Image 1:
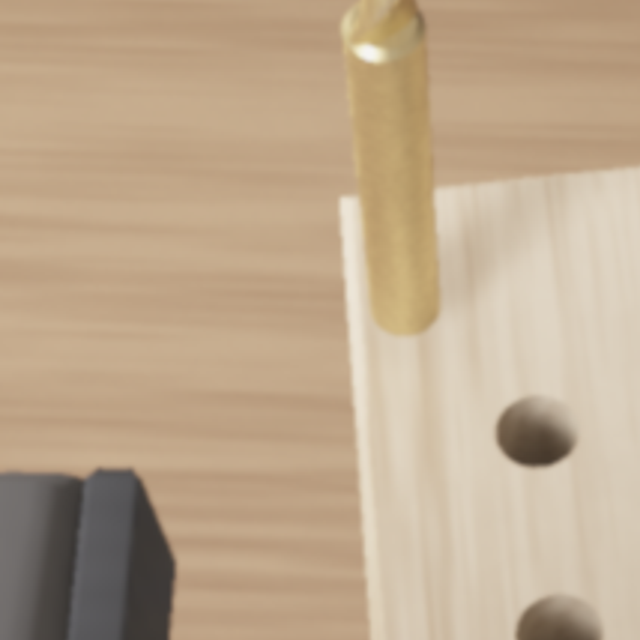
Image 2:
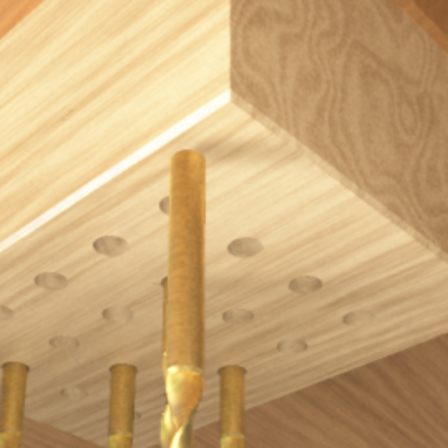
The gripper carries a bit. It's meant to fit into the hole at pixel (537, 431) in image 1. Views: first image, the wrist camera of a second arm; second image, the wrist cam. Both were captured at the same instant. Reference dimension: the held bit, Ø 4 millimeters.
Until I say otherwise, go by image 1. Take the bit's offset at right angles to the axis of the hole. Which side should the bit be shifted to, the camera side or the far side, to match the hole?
The camera side, 8 mm.
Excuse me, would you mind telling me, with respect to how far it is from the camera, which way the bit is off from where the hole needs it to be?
Too far from the camera
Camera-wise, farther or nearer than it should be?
Farther
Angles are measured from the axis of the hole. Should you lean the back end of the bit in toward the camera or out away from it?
away
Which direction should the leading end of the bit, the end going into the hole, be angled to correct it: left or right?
right
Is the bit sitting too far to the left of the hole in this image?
Yes
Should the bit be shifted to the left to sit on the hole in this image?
No
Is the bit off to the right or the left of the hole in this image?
The left
